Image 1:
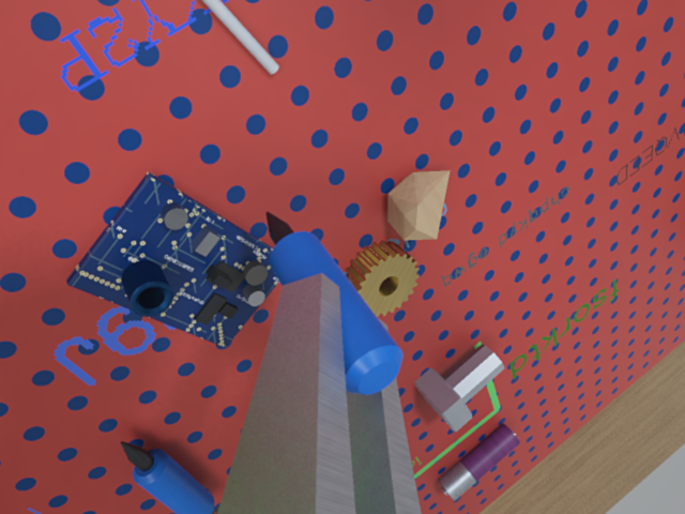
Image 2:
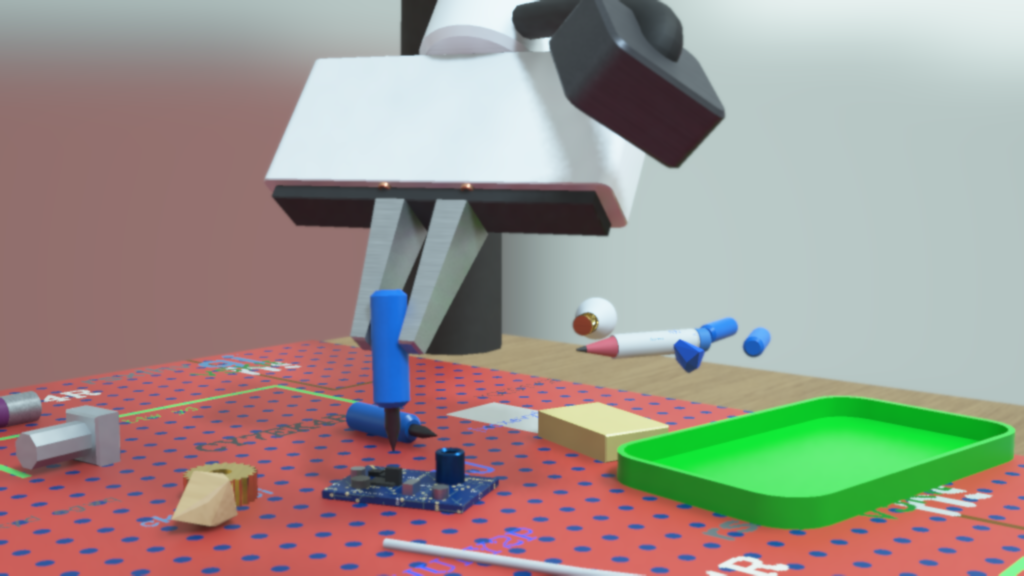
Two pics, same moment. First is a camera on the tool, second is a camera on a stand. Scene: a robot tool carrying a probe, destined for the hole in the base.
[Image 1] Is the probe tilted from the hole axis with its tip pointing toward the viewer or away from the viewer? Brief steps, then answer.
If it were straight, the probe would be seen about 35° from end-on
It's seen about 41° from end-on
Its rear end leans 41 - 35 = 6° away from the viewer, so its tip points toward the viewer
Answer: toward

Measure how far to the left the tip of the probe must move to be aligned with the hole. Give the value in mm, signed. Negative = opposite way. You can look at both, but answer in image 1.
36.3

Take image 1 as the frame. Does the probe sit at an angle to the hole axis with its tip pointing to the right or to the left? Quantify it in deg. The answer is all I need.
4° right

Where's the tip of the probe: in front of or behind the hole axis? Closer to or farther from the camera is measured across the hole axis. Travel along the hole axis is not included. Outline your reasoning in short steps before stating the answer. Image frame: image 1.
Image 1: tip at [267, 212], hole at [152, 300]
Image 2: tip at [393, 451], hole at [449, 450]
Let g be the gap along the axis, d the offset away from image 1's camera, and s the offset to the right in image 1
s ≈ 36.3 mm
In image 1 it looks -9.0 mm out along the axis: 0.59 g + 0.79 d - 0.16 s = -9.0
In image 2 it looks 0.1 mm out along the axis: 0.97 g + 0.19 d - 0.17 s = 0.1
Solving: g = 8.5 mm, d = -10.4 mm
Answer: in front

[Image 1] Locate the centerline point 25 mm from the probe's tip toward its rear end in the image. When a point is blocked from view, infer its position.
[309, 274]

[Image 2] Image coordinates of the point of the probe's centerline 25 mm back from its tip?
[391, 378]

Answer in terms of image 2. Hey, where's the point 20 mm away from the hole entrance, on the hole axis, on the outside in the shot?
[449, 398]

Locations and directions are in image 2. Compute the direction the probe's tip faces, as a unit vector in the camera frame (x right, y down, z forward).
[0.03, 1.00, -0.01]

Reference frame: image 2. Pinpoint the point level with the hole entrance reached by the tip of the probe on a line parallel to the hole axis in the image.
[393, 475]

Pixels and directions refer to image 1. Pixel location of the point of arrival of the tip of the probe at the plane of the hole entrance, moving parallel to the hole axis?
[254, 198]

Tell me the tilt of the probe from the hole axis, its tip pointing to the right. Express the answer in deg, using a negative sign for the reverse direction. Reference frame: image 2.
1

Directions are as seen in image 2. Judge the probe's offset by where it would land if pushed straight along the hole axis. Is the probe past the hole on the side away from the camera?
No

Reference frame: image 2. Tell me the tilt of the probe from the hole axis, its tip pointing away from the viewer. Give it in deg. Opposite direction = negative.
-8

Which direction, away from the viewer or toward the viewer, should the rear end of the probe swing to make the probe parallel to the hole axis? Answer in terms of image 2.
toward
